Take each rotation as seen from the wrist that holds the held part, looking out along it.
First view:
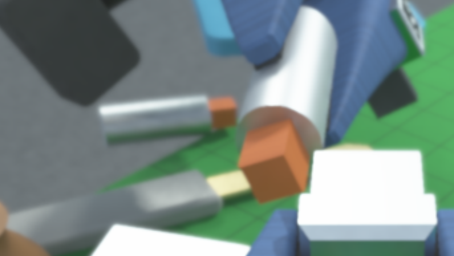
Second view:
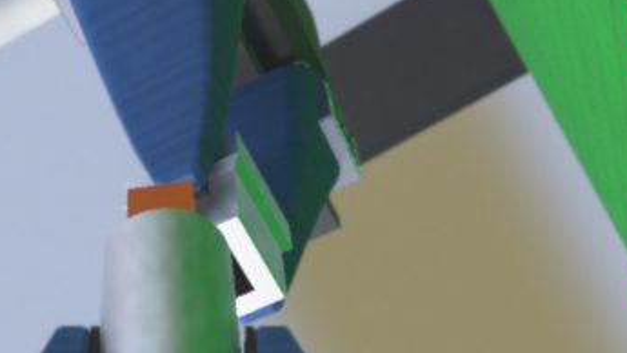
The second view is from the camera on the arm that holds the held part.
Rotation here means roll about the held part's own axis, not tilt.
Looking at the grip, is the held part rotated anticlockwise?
yes
